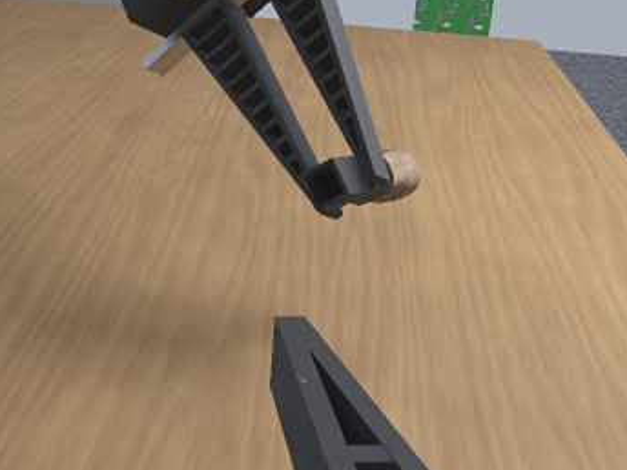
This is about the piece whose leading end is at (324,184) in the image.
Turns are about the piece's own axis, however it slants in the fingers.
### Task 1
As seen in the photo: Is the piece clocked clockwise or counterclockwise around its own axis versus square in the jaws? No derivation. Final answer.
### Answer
clockwise
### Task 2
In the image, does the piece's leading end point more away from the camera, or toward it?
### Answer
toward
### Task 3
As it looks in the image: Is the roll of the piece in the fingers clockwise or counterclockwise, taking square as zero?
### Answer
clockwise
